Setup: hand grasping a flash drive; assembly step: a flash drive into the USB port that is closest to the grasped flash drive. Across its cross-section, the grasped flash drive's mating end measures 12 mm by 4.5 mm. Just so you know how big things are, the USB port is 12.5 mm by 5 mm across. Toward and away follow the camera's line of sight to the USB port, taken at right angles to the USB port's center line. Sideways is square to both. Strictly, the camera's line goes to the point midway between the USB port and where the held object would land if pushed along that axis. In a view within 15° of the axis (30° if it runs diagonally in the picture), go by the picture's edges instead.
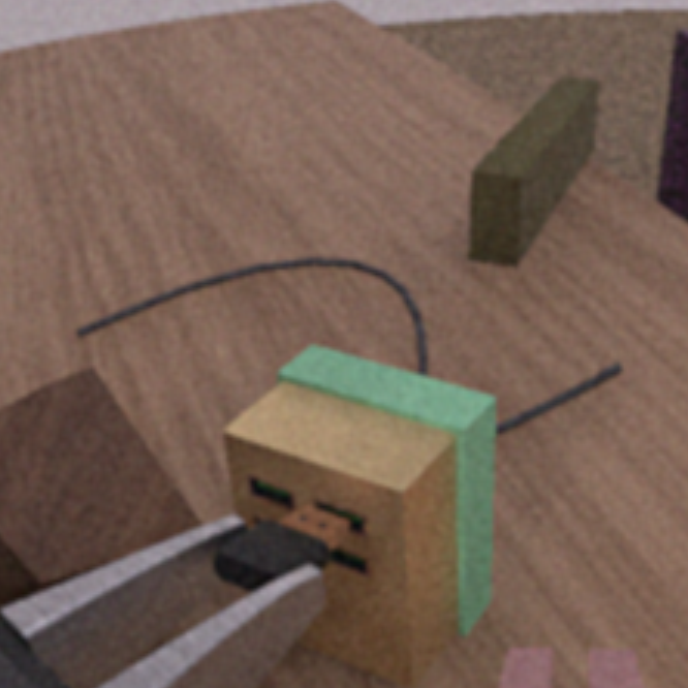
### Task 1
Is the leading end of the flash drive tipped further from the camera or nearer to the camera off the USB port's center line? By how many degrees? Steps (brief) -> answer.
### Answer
Leading end at (326, 521)
20 mm back along its center line: (274, 557)
If it were straight, that would be at (275, 574)
The difference has a component of 9.8 px nearer to the camera
At about 2.68 px/mm, that's 9.8 / 2.68 = 3.7 mm
Its rear end leans asin(3.7 / 20) = 11° that way, so its leading end points further from the camera
=> 11° further
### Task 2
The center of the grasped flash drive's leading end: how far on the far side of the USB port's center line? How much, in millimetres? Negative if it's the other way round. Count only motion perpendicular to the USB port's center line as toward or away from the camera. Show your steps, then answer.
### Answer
Leading end at (326, 521), USB port at (341, 518)
Gap along the axis ≈ 3.4 mm
Pushed straight in, it lands at (335, 512)
Its miss has a component of 0.2 px further from the camera
Scale that way ≈ 2.77 px/mm
Offset = 0.2 / 2.77 = 0.1 mm
=> 0.1
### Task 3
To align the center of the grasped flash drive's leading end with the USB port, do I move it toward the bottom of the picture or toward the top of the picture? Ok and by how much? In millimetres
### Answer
1.9 mm down
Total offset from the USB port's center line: 1.9 mm
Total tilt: 13°
